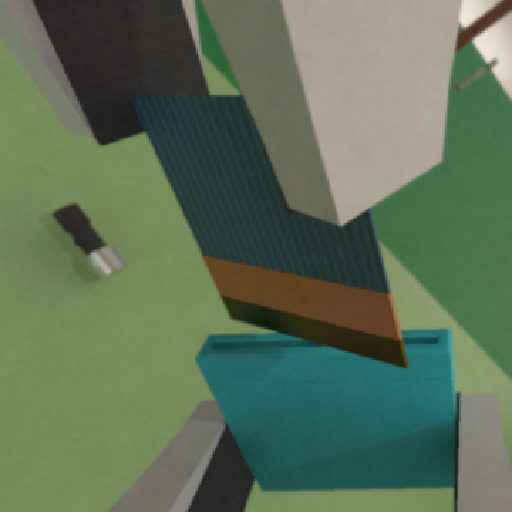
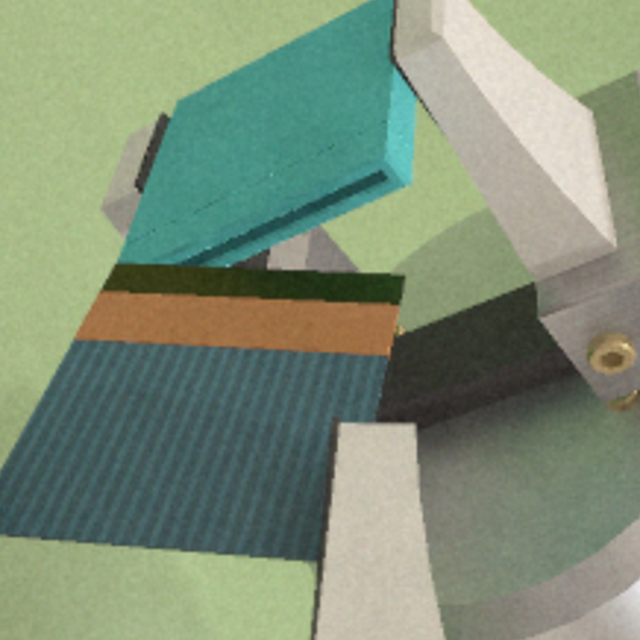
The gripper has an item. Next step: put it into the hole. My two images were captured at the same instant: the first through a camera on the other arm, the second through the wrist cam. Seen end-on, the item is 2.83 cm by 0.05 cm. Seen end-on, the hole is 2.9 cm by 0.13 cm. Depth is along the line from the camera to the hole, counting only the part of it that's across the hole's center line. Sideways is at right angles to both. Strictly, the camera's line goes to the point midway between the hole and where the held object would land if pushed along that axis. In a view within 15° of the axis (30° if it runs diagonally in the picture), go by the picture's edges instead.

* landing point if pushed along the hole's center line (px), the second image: (261, 253)
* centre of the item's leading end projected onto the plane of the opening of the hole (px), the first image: (315, 353)
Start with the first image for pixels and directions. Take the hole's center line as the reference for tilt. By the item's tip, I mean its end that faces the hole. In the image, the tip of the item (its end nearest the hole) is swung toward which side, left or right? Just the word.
right
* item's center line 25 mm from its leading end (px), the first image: (238, 140)
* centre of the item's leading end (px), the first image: (311, 340)
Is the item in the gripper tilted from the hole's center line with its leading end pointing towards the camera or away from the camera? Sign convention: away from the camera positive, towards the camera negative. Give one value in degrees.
-6
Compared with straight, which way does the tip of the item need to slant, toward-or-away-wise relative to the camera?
Away from the camera
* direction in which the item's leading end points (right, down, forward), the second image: [0.14, -0.57, 0.81]
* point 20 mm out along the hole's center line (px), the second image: (215, 406)
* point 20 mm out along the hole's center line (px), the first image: (286, 204)
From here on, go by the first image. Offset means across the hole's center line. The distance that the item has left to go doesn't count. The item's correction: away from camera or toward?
Away from the camera.
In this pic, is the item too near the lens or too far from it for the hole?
Too near
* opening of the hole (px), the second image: (254, 236)
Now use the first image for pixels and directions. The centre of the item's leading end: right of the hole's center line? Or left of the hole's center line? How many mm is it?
left, 1.5 mm
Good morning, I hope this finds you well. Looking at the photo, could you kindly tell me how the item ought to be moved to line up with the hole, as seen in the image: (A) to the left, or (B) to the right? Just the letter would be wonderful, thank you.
B
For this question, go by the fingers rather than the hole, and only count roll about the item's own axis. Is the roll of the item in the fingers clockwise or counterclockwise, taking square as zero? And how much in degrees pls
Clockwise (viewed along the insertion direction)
counterclockwise, 5 deg
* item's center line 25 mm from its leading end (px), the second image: (169, 496)
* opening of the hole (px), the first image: (325, 341)
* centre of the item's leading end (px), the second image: (258, 270)
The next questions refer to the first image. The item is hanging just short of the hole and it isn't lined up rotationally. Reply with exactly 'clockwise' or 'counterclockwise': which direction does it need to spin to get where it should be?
counterclockwise
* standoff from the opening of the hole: 2.3 mm
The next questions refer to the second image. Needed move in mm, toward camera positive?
2.0 mm
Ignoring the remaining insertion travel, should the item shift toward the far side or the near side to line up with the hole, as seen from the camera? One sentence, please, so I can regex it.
It should shift toward the near side.
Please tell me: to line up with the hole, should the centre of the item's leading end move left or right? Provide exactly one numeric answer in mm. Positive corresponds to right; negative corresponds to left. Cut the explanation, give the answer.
-1.0
